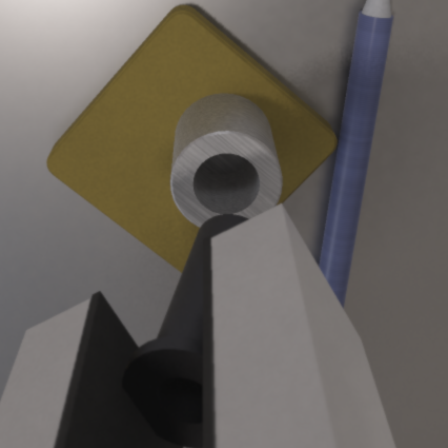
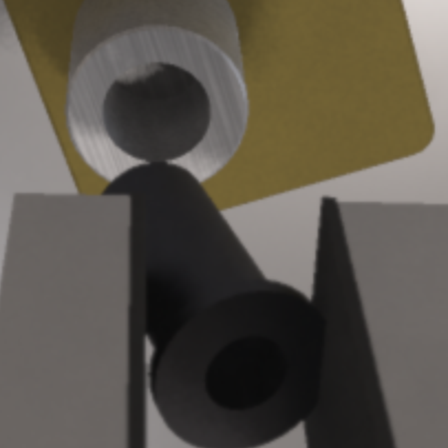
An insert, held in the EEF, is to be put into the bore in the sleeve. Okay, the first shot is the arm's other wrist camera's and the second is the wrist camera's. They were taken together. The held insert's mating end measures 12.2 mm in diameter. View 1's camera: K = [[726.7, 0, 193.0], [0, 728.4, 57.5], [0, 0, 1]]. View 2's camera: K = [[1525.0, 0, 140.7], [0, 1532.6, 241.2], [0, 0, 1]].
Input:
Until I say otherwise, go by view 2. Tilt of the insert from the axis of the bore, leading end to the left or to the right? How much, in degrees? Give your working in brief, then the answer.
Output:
Leading end at (150, 215)
20 mm back along its center line: (211, 315)
If it were straight, that would be at (151, 320)
The difference has a component of 60.0 px to the right
At about 10.97 px/mm, that's 60.0 / 10.97 = 5.5 mm
Its rear end leans asin(5.5 / 20) = 16° that way, so its leading end points to the left
So: left, 16 deg
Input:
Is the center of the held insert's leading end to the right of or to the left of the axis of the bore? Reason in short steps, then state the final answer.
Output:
Leading end at (150, 215), bore at (156, 113)
Gap along the axis ≈ 23.8 mm
Pushed straight in, it lands at (149, 117)
Its miss has a component of 7.4 px to the left
Scale that way ≈ 8.63 px/mm
Offset = 7.4 / 8.63 = 0.9 mm
So: left
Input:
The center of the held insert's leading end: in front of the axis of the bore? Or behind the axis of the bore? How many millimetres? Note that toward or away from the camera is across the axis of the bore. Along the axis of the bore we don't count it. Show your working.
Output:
View 2: leading end at (150, 215), bore at (156, 113)
View 1: leading end at (234, 246), bore at (226, 184)
Let g be the gap along the axis, d the offset away from view 2's camera, and s the offset to the right in view 2
s ≈ -0.9 mm
In view 2 it looks 10.4 mm out along the axis: 0.42 g + 0.91 d + 0.01 s = 10.4
In view 1 it looks 9.6 mm out along the axis: 0.44 g - 0.8 d + 0.42 s = 9.6
Solving: g = 23.6 mm, d = 0.5 mm
So: behind, 0.5 mm
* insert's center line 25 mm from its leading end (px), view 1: (195, 370)
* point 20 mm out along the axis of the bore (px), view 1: (230, 238)
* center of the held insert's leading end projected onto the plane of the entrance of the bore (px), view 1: (228, 179)
